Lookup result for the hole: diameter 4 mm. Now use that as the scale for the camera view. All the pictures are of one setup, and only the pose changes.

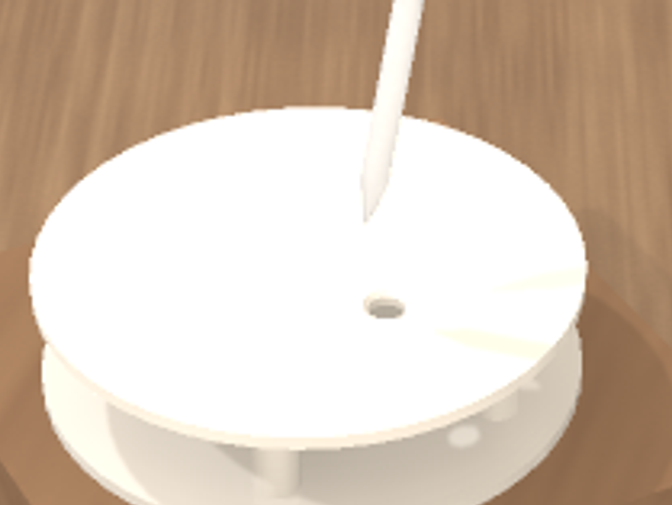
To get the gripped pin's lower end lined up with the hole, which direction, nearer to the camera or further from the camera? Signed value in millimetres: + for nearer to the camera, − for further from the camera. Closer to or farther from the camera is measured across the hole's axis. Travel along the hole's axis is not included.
1
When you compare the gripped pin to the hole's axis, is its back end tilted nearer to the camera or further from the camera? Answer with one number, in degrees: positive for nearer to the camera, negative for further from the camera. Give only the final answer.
-14
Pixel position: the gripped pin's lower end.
(366, 223)
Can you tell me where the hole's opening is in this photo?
(386, 304)
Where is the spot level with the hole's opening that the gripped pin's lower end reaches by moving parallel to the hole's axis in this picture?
(367, 299)
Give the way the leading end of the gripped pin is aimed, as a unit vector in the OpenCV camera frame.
[-0.20, 0.84, 0.51]

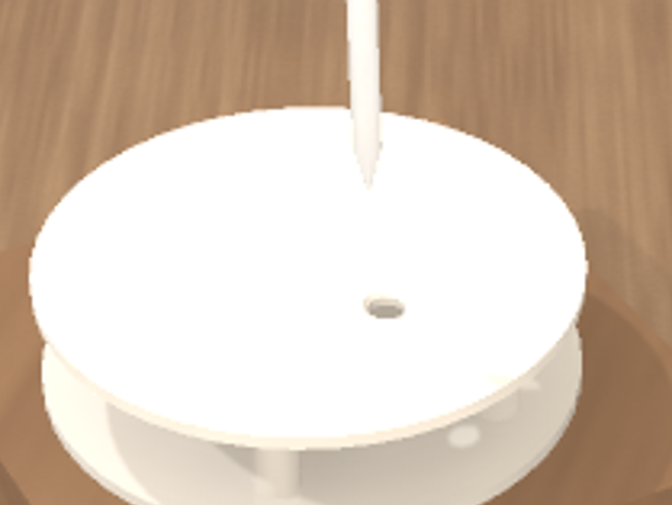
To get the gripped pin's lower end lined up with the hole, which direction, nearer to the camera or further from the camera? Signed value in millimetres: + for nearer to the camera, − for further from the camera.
-3
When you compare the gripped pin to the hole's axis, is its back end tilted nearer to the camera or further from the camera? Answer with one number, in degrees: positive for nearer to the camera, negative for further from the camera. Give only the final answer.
-10
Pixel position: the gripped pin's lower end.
(368, 189)
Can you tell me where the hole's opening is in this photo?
(386, 304)
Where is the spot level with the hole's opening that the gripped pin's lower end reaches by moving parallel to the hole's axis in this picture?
(371, 321)
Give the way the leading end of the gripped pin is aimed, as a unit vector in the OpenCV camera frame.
[0.01, 0.81, 0.59]

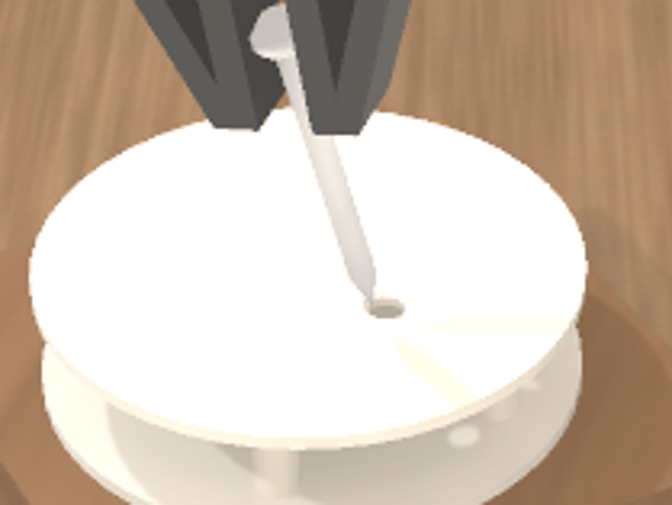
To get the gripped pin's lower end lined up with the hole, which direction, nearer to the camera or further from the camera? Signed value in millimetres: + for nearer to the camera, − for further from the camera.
-4
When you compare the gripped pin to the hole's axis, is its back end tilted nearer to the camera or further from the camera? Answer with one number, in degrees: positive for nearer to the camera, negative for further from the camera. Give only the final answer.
9
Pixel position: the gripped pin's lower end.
(372, 302)
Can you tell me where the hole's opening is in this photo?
(386, 304)
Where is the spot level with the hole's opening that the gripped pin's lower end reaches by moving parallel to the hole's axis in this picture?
(372, 328)
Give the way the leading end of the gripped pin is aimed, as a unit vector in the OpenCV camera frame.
[0.20, 0.56, 0.80]

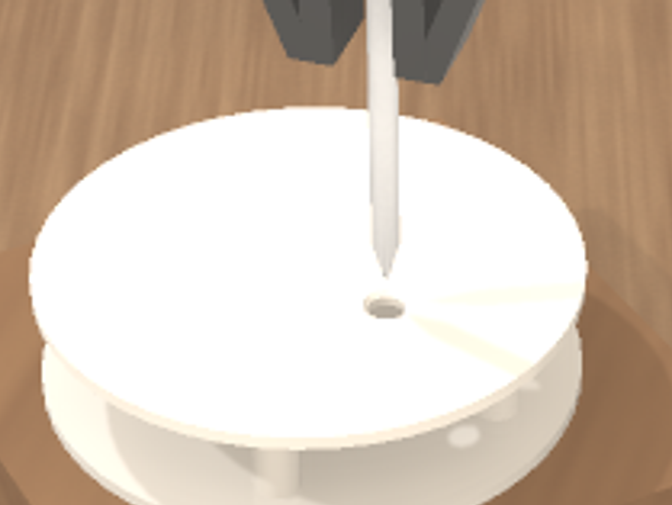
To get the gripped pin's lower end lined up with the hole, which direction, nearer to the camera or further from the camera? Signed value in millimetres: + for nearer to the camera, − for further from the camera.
0
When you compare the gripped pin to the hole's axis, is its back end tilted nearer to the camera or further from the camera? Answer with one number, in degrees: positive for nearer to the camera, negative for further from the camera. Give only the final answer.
0
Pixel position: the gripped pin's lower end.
(386, 277)
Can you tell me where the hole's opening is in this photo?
(386, 304)
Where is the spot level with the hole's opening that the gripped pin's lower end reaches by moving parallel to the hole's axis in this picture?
(386, 304)
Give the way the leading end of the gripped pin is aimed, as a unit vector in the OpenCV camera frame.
[-0.01, 0.69, 0.72]

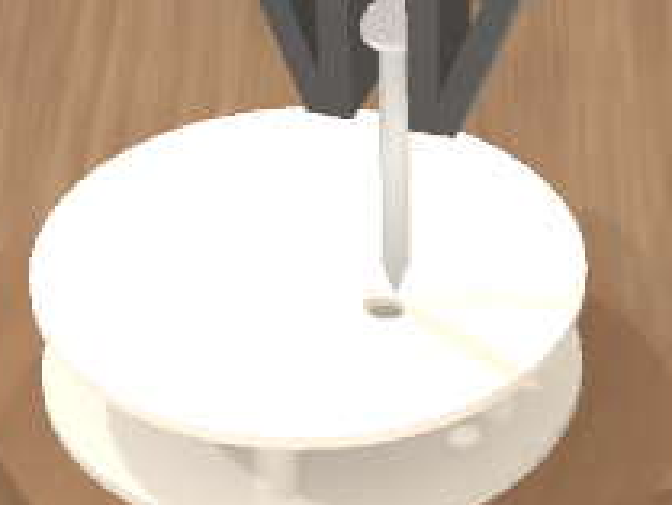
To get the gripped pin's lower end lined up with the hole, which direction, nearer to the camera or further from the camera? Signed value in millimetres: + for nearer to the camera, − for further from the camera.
1
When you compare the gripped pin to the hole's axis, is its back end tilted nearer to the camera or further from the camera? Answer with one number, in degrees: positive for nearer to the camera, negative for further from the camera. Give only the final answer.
11
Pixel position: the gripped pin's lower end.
(395, 291)
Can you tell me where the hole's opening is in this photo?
(386, 304)
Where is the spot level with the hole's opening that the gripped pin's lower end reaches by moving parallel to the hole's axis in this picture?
(395, 300)
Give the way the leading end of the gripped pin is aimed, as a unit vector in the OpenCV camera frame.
[-0.02, 0.54, 0.84]

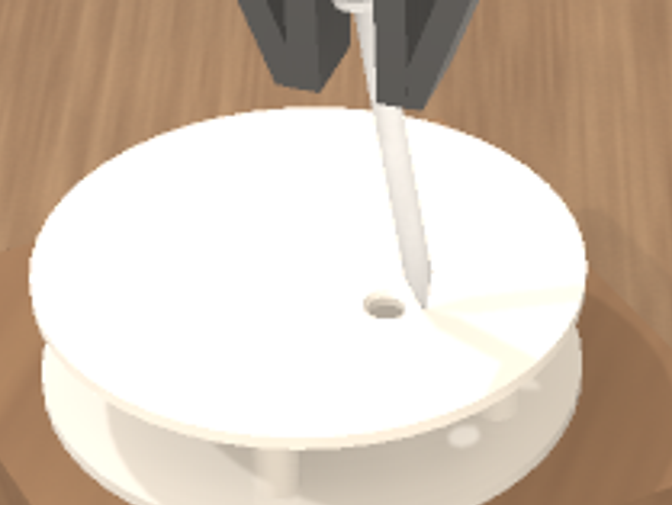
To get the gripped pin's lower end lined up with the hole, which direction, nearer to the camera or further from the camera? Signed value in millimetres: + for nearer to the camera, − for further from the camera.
-1
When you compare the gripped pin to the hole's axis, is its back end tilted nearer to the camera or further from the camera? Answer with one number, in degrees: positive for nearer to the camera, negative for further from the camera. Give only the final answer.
-4
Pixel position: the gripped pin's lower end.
(424, 309)
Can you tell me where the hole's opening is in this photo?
(386, 304)
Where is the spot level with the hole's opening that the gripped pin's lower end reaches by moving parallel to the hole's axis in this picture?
(424, 310)
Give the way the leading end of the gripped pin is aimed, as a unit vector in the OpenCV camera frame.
[0.15, 0.73, 0.67]
